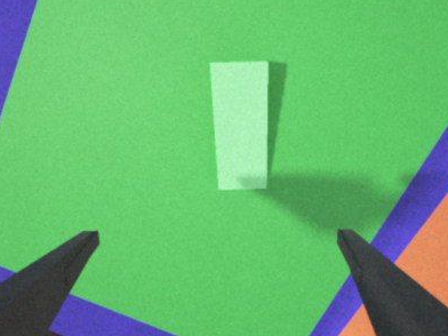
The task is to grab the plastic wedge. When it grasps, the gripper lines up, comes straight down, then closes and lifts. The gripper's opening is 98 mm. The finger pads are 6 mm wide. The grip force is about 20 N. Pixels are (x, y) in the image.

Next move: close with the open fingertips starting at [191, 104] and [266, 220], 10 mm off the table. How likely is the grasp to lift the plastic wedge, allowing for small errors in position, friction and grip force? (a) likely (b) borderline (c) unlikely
c
